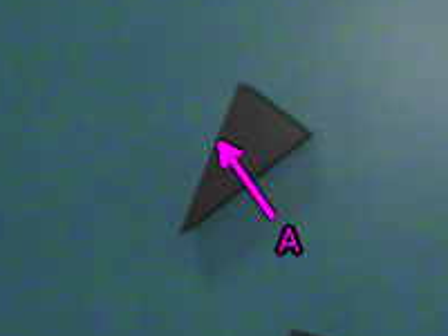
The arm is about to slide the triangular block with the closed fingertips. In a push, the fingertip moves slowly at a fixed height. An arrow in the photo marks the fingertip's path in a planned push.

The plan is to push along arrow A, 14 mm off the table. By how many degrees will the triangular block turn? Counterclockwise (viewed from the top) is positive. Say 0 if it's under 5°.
-36
